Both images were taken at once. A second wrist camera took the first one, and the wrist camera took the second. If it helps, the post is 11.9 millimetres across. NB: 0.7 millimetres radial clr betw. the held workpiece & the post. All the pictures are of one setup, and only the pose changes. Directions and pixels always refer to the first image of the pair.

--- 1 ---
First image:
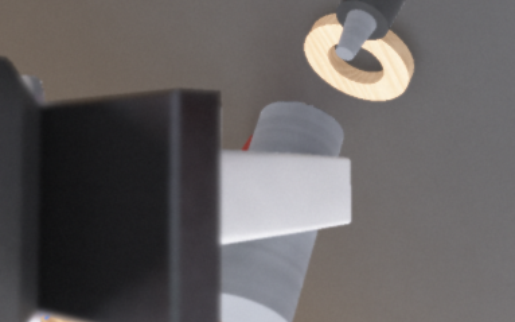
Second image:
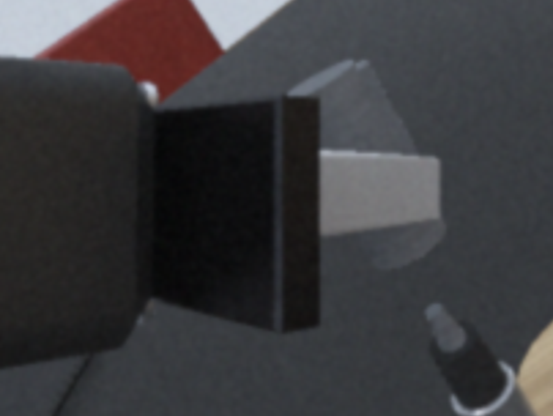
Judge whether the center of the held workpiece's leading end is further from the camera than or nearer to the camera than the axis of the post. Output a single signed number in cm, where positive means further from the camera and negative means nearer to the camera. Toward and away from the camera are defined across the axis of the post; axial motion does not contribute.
0.30
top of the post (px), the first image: (344, 53)
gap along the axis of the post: 1.61 cm

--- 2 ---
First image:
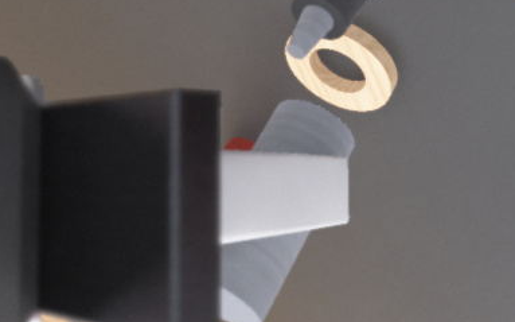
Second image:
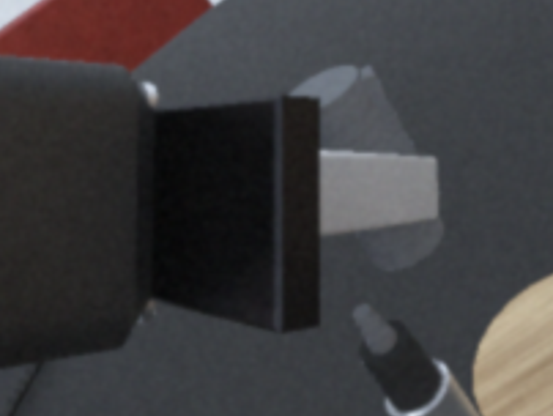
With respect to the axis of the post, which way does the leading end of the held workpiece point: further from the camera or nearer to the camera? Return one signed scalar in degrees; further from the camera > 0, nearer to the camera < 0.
-2.1
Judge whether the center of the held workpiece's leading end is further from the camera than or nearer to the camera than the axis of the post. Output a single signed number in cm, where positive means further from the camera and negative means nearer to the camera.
1.17
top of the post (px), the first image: (295, 52)
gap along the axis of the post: 0.34 cm

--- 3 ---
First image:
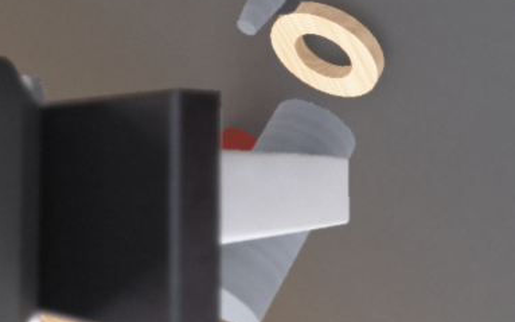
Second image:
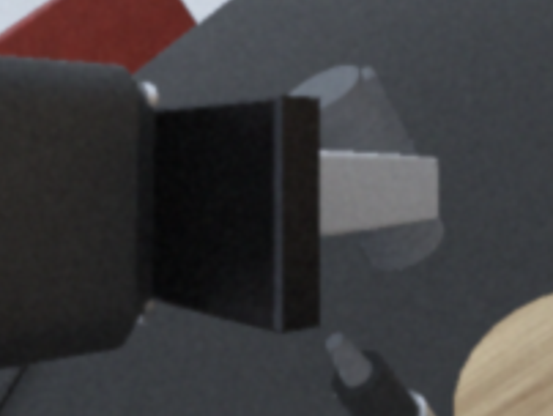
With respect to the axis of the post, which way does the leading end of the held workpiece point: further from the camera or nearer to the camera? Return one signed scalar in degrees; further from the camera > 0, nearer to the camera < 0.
-2.0
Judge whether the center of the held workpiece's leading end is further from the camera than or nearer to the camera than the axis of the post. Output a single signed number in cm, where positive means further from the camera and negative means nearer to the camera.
1.44
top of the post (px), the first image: (246, 27)
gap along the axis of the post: 0.06 cm

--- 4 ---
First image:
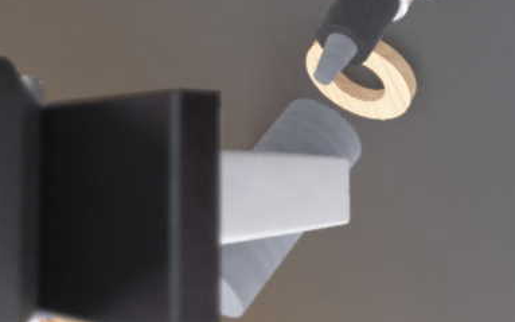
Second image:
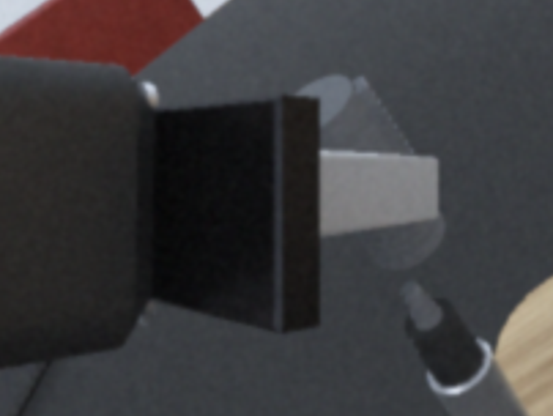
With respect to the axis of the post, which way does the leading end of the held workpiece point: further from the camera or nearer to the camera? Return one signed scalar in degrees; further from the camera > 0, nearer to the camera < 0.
1.1
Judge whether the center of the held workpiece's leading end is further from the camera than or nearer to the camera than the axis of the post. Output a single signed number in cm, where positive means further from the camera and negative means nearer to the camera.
0.38
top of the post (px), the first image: (321, 78)
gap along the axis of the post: 0.68 cm

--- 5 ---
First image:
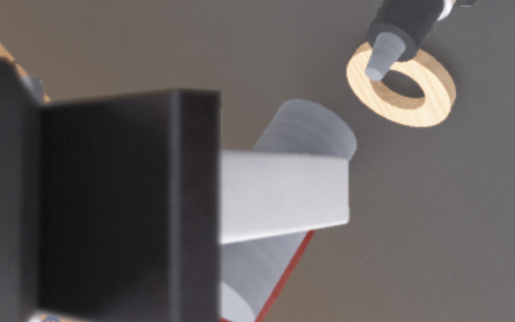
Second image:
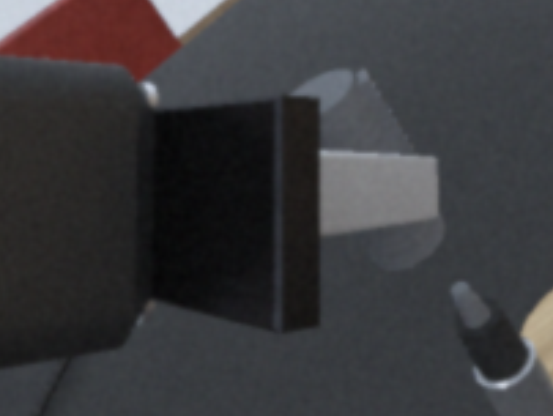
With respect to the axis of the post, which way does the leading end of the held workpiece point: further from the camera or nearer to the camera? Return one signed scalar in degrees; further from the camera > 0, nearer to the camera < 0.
0.2
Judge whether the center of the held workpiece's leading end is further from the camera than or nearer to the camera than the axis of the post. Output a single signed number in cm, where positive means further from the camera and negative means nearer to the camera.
-0.26
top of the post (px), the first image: (373, 74)
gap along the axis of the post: 1.79 cm
